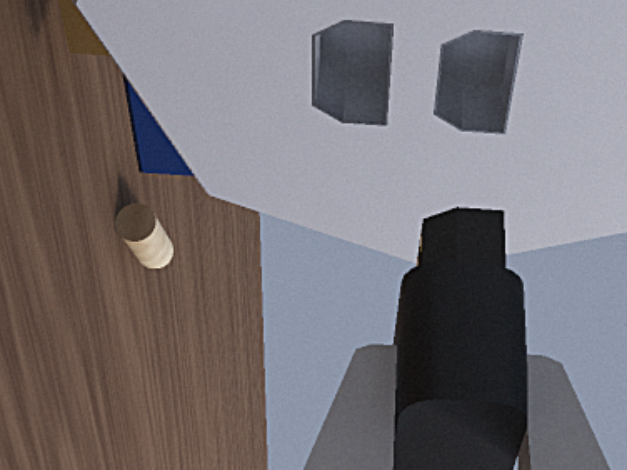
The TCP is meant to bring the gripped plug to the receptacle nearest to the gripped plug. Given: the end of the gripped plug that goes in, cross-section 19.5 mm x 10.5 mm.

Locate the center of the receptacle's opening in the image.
(475, 83)

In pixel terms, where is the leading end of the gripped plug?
(456, 251)

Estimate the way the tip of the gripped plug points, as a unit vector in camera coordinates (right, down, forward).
[-0.01, -0.78, 0.63]

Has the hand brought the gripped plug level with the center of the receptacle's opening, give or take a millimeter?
no

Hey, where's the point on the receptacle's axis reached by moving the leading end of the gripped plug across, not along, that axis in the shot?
(477, 238)

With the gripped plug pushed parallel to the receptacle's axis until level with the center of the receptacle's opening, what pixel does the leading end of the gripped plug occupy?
(457, 96)

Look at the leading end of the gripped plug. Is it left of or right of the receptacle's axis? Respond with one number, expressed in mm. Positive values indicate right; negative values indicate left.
-2.9

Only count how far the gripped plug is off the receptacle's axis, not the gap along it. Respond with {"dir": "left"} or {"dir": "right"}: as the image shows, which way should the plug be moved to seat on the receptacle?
{"dir": "right"}

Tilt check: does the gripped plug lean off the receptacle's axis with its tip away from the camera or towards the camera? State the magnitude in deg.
1° towards

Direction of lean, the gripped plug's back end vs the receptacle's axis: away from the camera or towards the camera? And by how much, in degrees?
1° away

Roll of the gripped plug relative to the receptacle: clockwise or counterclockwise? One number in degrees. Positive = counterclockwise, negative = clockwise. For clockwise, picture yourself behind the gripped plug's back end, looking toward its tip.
-1

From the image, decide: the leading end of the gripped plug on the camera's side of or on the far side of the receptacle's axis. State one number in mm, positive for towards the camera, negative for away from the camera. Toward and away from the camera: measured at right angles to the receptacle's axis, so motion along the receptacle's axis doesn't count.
-2.8

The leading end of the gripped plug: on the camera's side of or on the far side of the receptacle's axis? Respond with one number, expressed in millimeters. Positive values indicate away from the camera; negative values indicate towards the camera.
2.8

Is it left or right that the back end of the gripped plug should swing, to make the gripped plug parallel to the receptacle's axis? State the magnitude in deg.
0°
